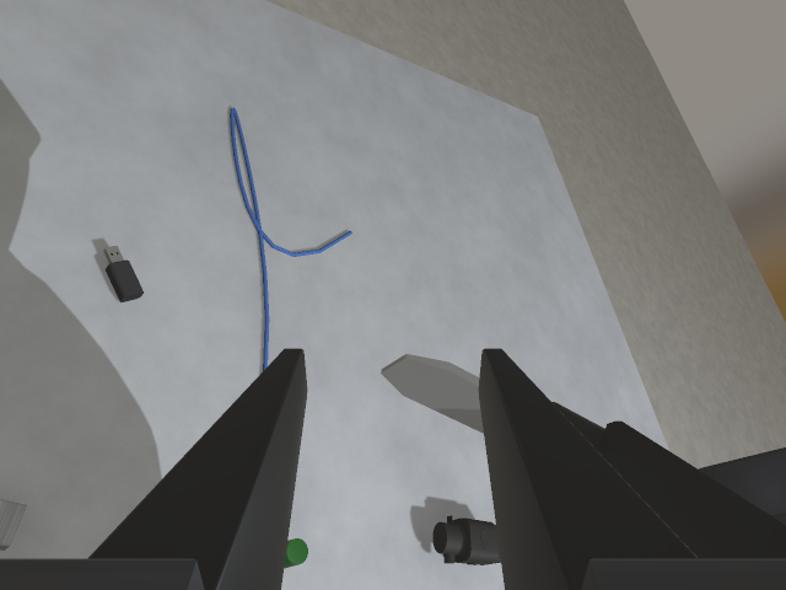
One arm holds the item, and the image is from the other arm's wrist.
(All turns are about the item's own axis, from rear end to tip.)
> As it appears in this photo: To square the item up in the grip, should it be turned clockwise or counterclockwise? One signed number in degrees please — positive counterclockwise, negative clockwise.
0
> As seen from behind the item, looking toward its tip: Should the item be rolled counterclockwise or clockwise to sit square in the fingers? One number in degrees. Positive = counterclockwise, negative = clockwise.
0
